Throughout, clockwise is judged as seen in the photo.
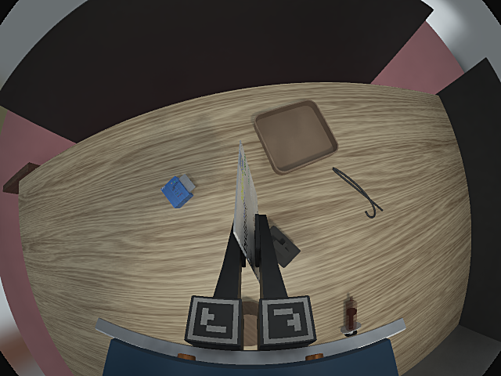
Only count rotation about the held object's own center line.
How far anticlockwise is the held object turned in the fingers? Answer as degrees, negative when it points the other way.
+13.9
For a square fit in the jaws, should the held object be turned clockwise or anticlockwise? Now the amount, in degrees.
13.9 degrees clockwise
